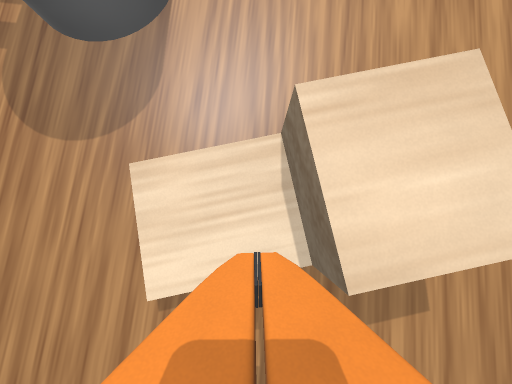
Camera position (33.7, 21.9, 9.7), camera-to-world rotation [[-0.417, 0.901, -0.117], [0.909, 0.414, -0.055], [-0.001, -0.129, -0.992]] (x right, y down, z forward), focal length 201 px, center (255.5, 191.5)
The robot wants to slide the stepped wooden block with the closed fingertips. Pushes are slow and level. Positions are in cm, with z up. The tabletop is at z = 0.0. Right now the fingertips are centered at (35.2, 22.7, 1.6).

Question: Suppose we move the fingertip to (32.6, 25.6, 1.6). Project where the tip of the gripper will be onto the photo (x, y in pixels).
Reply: (350, 232)

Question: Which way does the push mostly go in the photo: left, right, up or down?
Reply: right

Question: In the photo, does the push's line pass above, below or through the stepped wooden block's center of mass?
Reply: Below it

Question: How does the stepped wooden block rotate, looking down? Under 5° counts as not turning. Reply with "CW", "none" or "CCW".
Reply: CCW

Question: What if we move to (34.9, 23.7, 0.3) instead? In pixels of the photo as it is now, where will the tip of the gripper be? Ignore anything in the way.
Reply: (280, 260)

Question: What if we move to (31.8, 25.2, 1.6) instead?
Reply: (349, 210)
